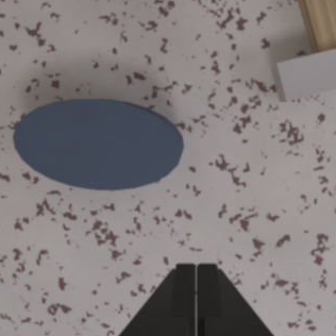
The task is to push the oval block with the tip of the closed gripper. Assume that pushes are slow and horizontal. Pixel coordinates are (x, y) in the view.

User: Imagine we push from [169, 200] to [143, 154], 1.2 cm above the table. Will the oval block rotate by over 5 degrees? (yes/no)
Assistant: yes
